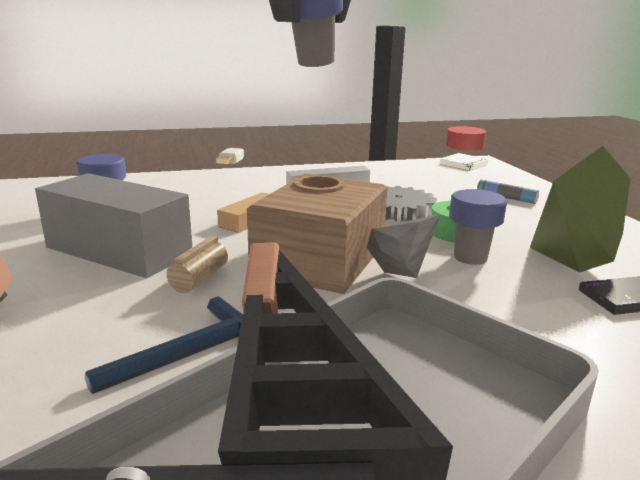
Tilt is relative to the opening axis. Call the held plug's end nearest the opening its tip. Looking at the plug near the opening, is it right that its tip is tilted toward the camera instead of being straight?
No

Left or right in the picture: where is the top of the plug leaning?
Left

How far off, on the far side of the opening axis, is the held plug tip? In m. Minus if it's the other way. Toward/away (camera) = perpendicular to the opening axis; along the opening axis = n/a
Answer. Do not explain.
-0.0030

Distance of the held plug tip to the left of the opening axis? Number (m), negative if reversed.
0.0028
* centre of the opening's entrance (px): x=319, y=182
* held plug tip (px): x=316, y=61
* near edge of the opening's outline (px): x=319, y=187
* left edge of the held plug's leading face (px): x=298, y=62
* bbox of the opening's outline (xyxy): [299, 176, 339, 187]
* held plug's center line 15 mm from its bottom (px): x=313, y=30
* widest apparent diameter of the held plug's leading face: 37 px
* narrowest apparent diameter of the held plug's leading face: 11 px
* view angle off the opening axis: 74 degrees
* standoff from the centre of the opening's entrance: 0.0635 m
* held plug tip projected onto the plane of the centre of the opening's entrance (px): x=314, y=183
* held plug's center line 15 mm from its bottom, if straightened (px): x=316, y=29
